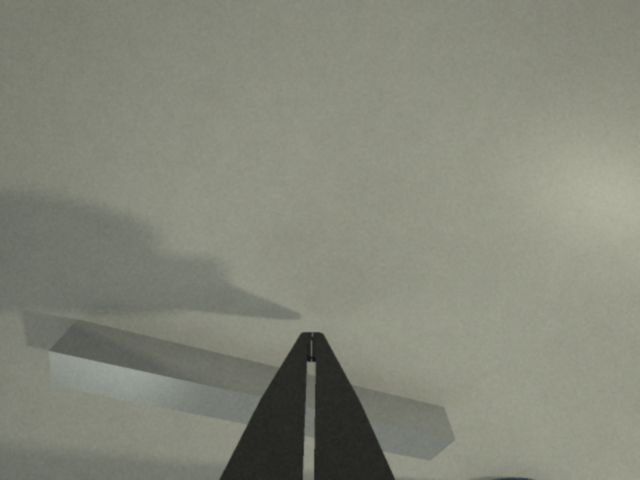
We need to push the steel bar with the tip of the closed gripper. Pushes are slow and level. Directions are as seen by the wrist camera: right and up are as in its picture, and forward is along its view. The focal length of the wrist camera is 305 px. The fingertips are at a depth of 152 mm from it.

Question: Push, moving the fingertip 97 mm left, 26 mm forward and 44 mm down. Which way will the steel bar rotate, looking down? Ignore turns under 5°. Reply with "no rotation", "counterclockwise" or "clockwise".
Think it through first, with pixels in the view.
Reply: The push goes from [312, 334] to [147, 395].
In the view, it goes mostly left.
The center of mass is at [273, 397].
The push's line passes above the center of mass.
Pushing left, above the center of mass, turns it counterclockwise.
Answer: counterclockwise

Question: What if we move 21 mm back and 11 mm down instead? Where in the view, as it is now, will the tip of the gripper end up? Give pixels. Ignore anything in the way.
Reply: [310, 374]

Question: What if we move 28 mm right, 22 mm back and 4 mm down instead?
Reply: [375, 360]

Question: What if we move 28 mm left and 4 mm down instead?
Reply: [256, 342]

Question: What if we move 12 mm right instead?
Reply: [337, 334]

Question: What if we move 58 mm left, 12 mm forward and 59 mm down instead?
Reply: [204, 436]
